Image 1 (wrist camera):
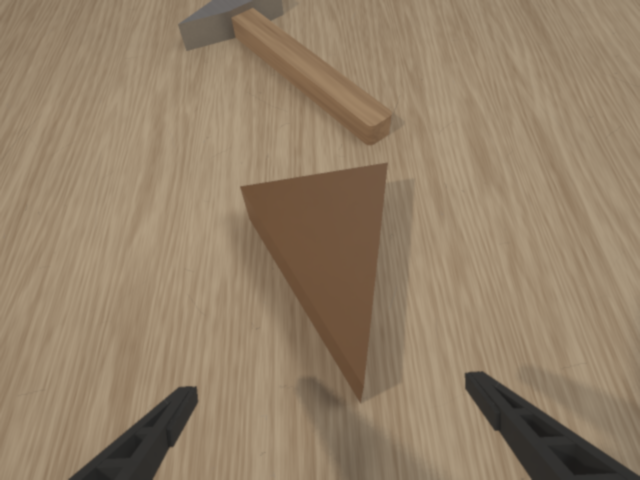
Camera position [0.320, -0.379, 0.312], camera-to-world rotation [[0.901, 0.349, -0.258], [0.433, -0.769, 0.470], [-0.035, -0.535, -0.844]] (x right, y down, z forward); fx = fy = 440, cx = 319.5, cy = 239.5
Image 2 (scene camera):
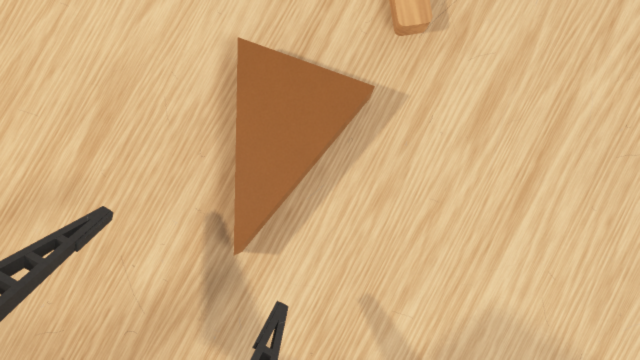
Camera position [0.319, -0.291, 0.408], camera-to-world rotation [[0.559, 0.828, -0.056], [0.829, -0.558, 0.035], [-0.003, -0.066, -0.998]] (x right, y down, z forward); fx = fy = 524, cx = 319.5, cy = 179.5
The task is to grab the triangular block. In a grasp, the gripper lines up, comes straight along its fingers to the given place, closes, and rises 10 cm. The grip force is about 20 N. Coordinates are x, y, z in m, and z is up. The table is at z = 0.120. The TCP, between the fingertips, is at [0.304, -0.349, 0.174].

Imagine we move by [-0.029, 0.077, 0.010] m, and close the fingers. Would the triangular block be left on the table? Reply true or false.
true

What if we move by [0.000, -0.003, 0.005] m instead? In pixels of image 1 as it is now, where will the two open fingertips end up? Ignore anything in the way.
[187, 400] and [465, 385]
